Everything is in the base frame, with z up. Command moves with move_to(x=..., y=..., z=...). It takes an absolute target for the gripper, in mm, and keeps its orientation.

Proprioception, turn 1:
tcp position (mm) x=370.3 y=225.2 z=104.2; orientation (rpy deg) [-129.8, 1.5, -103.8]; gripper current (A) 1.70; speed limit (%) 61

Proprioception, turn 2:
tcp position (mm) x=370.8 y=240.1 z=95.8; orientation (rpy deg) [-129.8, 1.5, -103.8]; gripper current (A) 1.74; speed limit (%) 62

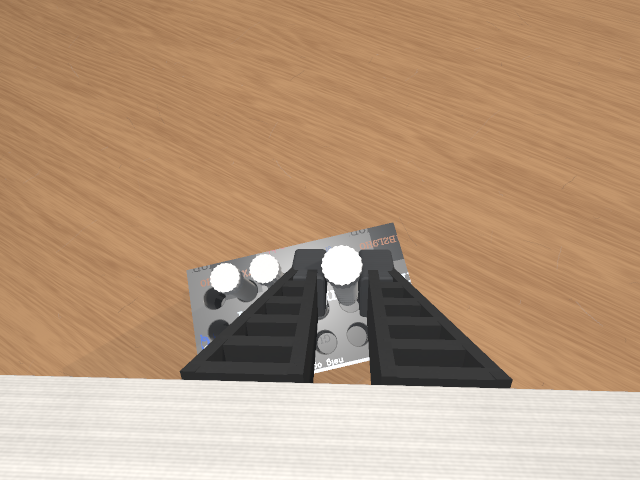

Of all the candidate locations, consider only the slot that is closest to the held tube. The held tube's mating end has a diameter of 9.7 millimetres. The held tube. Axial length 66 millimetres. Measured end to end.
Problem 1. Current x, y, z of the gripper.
x=370.8 y=240.1 z=95.8
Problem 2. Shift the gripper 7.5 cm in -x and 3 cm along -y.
move_to(x=295.8, y=210.1, z=95.8)
